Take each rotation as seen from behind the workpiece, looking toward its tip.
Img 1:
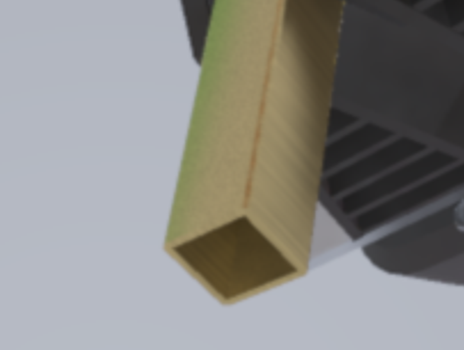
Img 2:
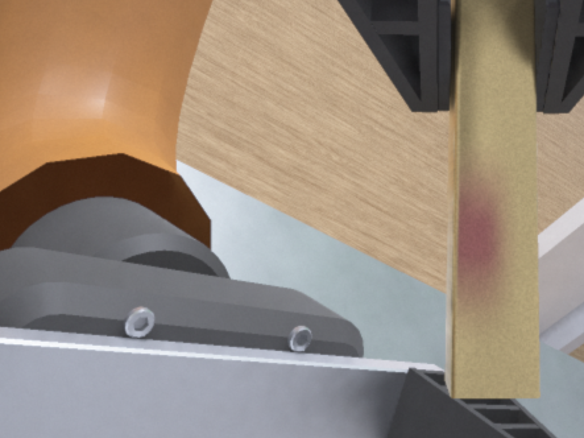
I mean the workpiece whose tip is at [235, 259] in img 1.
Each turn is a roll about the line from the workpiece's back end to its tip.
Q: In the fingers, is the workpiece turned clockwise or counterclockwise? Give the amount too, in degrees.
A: counterclockwise, 4°
